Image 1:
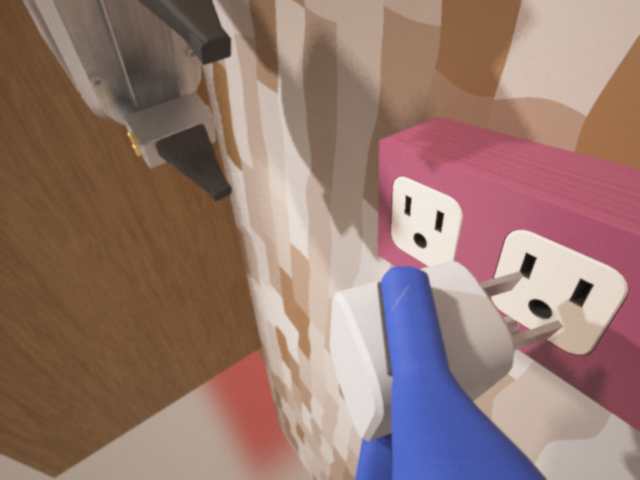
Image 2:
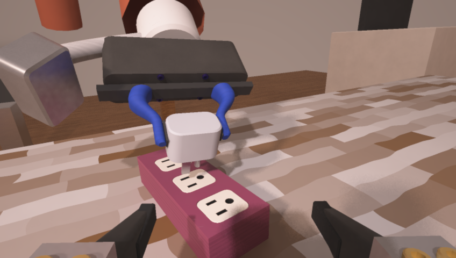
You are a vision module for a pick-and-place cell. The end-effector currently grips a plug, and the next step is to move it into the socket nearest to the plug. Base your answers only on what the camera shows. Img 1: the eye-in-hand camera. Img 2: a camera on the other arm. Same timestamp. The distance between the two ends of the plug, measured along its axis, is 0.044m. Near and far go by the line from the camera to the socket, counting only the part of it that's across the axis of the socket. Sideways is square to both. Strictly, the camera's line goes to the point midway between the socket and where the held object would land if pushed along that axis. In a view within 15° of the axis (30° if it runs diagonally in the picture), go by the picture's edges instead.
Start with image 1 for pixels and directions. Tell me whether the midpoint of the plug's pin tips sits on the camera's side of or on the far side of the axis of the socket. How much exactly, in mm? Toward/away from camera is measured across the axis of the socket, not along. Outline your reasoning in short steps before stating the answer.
Image 1: tip at (524, 314), socket at (546, 293)
Image 2: tip at (190, 166), socket at (194, 179)
Let g be the gap along the axis, d the offset away from image 1's camera, and s the offset downward in image 1
s ≈ 0.0 mm
In image 1 it looks 6.8 mm out along the axis: 0.68 g + 0.74 d = 6.8
In image 2 it looks -2.1 mm across the axis (right is positive): 0.98 d - 0.18 s = -2.1
Solving: g = 12.3 mm, d = -2.1 mm
Answer: camera's side, 2.1 mm
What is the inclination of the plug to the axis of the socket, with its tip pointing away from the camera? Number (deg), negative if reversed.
-5
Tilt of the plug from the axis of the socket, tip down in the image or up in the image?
down
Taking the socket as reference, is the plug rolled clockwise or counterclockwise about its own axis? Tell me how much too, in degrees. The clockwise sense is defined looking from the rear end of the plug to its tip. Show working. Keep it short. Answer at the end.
Across its tip, its midline runs from (505, 289) to (544, 342)
Matched to the socket, that would run from (503, 293) to (548, 337)
So it's rolled about 15° clockwise
Answer: clockwise, 15 degrees
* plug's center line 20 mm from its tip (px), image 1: (448, 338)
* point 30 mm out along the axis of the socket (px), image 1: (474, 360)
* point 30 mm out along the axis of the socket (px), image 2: (190, 146)
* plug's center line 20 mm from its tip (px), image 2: (191, 147)
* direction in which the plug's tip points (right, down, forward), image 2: [-0.15, 0.78, 0.60]
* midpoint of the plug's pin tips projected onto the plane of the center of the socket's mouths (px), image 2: (191, 180)
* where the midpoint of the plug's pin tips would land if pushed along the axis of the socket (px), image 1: (551, 289)
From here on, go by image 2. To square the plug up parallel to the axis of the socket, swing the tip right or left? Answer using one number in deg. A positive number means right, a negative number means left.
8
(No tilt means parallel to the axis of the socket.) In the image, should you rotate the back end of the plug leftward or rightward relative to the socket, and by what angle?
Leftward, 8°
